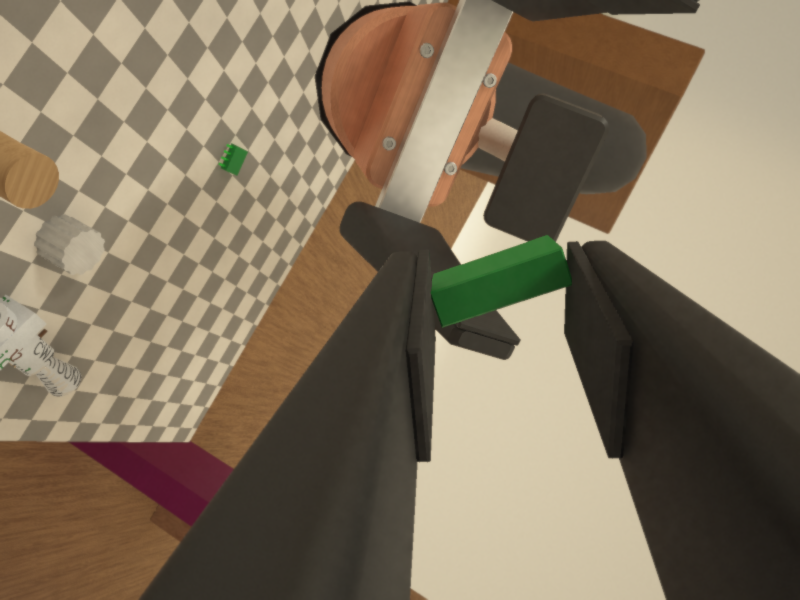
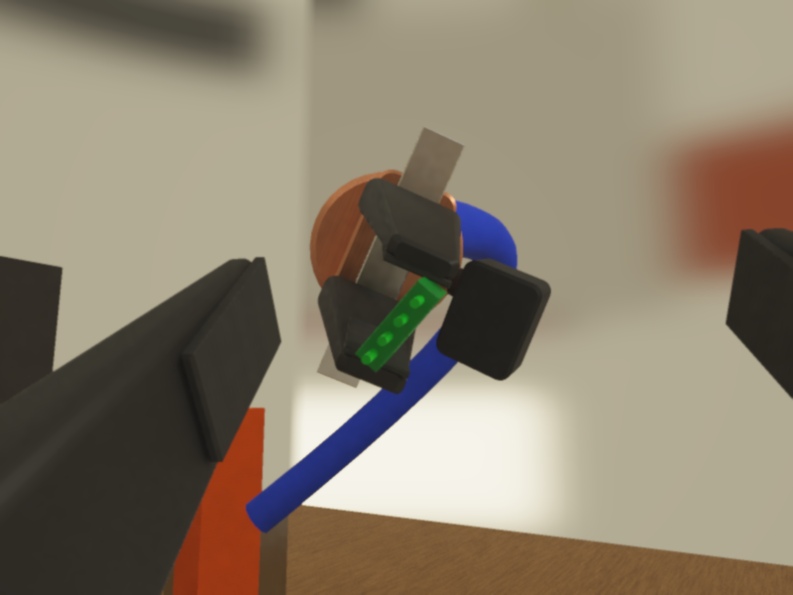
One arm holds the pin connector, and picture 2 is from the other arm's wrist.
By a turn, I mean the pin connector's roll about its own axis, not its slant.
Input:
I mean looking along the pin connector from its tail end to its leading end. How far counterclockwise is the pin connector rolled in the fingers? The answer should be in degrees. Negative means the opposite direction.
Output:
16
